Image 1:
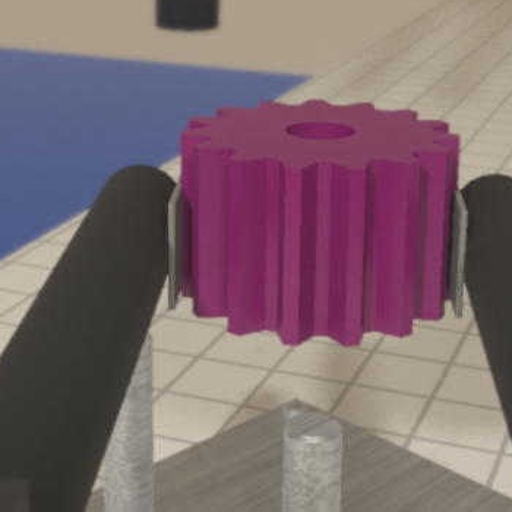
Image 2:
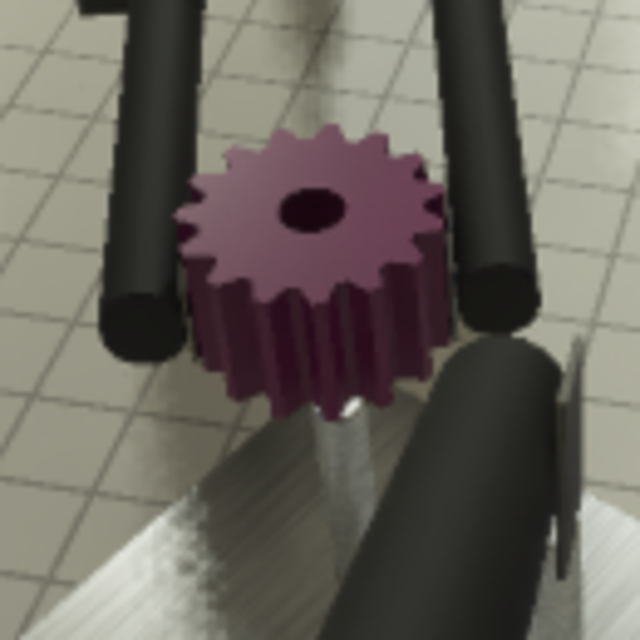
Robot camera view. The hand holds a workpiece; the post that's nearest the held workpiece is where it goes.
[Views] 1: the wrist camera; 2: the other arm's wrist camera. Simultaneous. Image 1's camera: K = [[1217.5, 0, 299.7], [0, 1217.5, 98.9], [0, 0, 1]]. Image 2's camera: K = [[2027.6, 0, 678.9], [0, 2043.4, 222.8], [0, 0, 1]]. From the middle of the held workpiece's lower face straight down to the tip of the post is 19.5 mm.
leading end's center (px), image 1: (316, 290)
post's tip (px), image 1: (313, 424)
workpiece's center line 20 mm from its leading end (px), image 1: (319, 156)
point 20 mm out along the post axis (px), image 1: (316, 294)
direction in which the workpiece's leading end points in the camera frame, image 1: [-0.02, 0.97, 0.22]
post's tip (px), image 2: (337, 400)
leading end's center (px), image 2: (326, 326)
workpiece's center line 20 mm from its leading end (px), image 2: (314, 229)
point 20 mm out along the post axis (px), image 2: (326, 311)
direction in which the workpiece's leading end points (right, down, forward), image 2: [-0.03, 0.74, 0.67]
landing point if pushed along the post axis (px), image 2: (338, 414)
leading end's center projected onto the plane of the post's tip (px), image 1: (313, 414)
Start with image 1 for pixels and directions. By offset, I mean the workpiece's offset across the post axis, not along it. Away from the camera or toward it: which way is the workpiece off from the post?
away
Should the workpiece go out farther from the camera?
No
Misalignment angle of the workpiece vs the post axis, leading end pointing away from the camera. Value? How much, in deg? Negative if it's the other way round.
0
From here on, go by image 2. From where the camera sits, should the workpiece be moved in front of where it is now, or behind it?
behind
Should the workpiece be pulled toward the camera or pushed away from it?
pushed
